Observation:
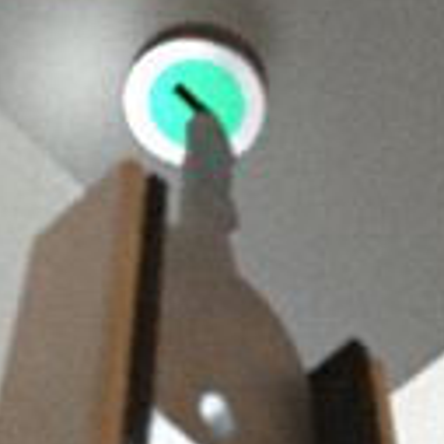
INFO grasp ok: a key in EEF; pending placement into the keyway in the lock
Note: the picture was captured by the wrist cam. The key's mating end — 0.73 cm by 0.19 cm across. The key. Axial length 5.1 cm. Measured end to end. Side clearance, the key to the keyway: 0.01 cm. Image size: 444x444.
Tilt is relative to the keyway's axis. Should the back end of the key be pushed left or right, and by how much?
Left, 5°

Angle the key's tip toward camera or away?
away

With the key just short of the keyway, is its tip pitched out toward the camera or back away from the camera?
Out toward the camera

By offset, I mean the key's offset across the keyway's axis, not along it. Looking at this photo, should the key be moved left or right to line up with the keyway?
It should be moved left.

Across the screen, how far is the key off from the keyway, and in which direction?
2.5 mm to the right

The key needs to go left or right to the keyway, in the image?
Left

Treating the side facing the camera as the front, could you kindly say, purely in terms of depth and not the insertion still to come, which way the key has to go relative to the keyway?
Toward the back
